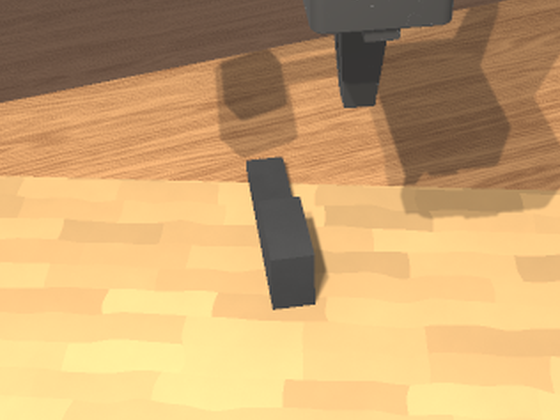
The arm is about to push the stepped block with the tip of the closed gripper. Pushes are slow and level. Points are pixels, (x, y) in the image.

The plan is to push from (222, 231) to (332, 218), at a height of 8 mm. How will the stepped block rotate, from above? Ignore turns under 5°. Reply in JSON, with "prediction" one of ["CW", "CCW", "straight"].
{"prediction": "CW"}
